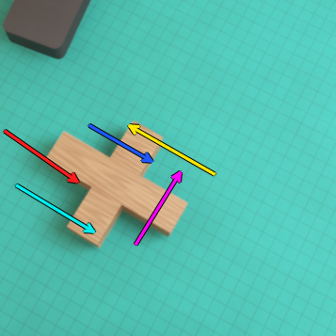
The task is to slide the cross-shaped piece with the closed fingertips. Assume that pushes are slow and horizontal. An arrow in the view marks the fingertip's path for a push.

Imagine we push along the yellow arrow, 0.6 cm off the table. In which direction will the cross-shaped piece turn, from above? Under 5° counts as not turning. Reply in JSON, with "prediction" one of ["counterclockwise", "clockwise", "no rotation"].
{"prediction": "counterclockwise"}
